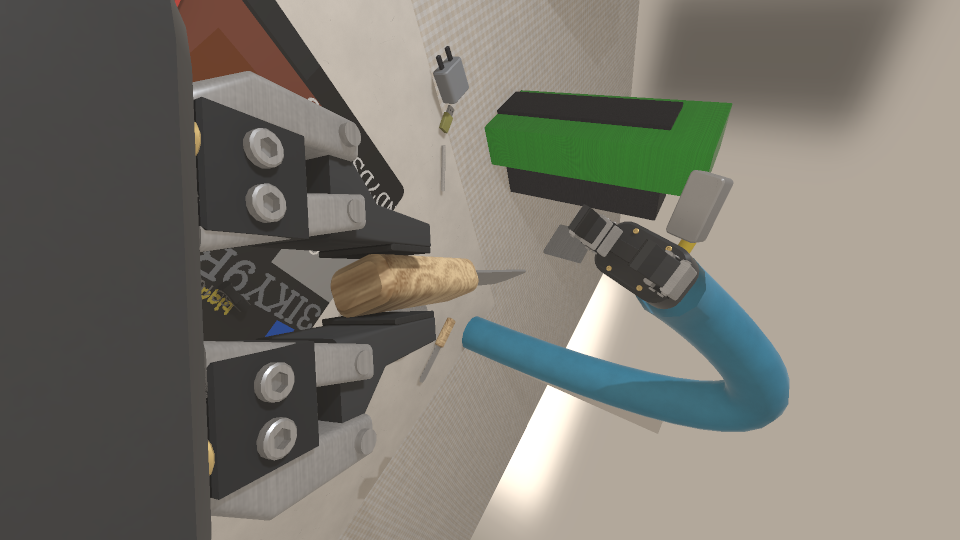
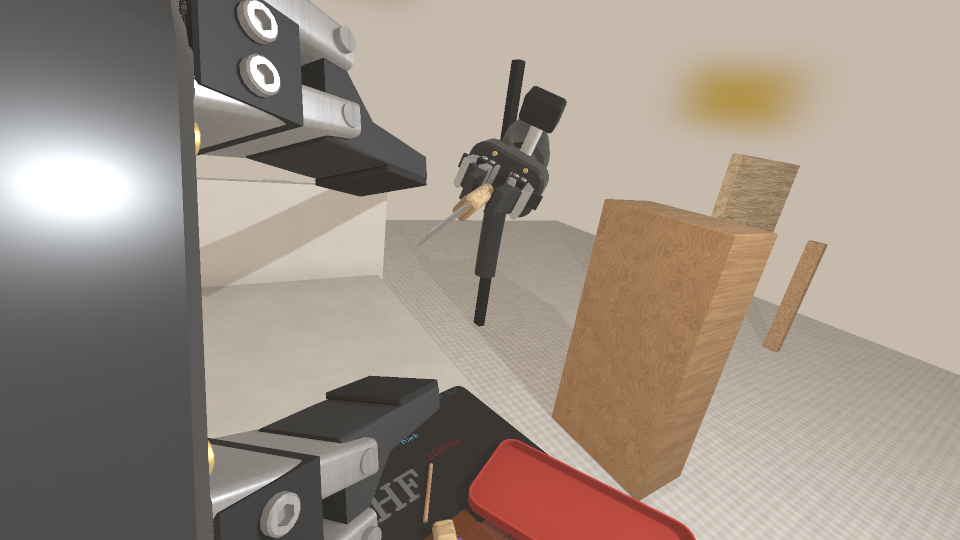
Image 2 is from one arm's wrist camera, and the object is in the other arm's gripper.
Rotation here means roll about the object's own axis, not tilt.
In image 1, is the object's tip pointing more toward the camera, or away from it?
Away
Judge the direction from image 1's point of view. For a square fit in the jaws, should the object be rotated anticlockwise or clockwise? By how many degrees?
Clockwise, 18°
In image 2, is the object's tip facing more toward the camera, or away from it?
Toward
